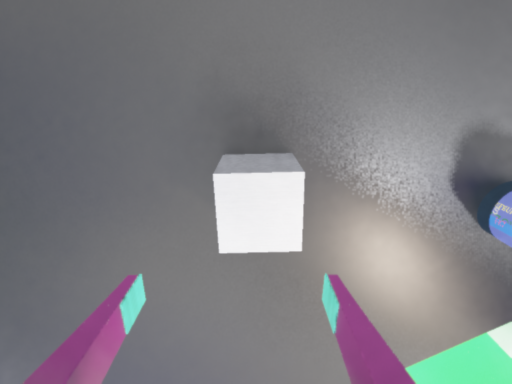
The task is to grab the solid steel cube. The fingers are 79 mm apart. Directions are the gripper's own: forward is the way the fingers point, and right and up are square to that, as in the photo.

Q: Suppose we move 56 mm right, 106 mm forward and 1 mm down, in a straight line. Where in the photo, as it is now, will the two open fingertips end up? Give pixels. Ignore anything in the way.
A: [263, 200] and [360, 200]

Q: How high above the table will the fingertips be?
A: 38 mm

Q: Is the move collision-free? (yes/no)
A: no

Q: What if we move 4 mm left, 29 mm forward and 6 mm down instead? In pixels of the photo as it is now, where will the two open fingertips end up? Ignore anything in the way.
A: [158, 260] and [303, 259]

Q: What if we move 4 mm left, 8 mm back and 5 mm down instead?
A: [128, 308] and [317, 308]

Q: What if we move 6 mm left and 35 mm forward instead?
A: [157, 244] and [297, 244]

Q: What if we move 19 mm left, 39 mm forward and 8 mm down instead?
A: [139, 253] and [274, 253]
